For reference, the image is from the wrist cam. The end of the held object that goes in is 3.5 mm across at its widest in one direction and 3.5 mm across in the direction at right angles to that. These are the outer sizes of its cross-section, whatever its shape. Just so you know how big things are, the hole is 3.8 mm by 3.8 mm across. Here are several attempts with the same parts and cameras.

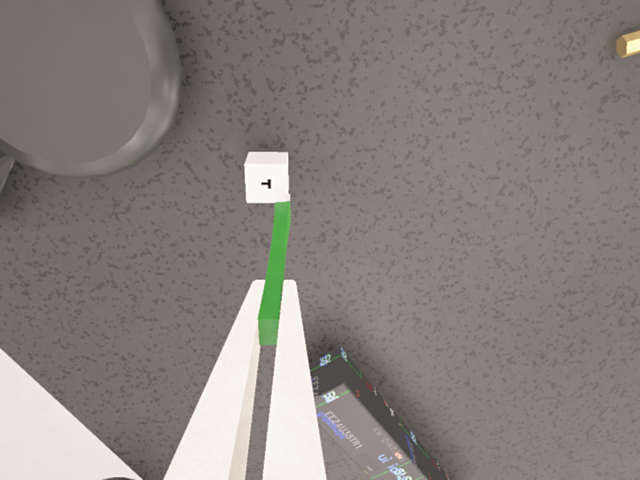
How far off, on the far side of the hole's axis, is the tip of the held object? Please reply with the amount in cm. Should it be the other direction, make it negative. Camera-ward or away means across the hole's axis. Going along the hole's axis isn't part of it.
+0.39
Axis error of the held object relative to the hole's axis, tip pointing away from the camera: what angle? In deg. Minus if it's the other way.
0
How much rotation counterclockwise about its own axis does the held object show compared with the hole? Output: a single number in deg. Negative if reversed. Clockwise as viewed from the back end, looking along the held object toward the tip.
+2
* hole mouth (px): [266, 183]

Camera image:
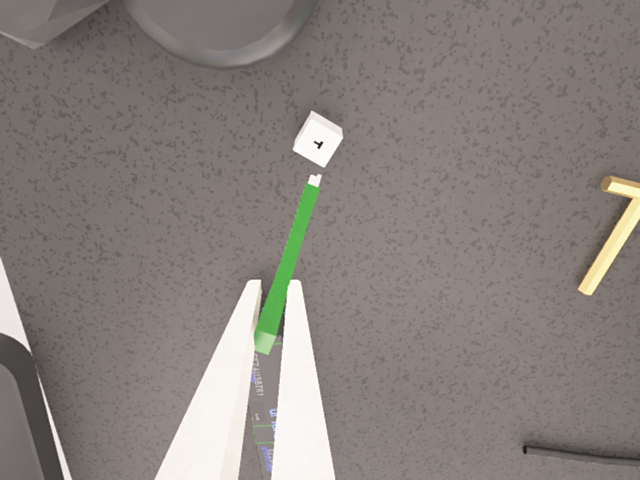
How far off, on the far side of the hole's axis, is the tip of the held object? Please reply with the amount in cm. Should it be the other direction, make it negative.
+0.28
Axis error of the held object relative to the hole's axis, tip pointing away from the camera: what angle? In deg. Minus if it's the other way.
-9
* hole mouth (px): [317, 143]

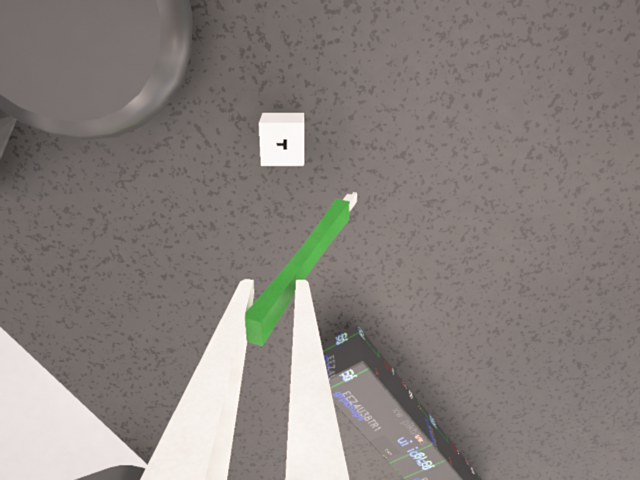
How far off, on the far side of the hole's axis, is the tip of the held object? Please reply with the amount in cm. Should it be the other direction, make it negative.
+1.93
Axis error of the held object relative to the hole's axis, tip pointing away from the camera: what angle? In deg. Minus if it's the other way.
-2
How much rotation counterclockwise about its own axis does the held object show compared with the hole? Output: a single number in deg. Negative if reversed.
0
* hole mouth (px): [281, 144]

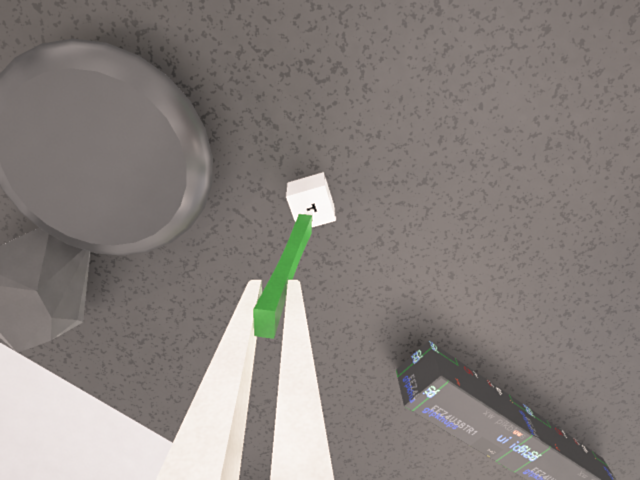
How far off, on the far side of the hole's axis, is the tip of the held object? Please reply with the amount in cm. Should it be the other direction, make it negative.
+0.10
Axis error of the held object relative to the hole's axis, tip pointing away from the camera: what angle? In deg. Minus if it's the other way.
+6
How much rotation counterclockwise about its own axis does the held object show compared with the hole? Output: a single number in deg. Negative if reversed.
-20
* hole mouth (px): [311, 208]
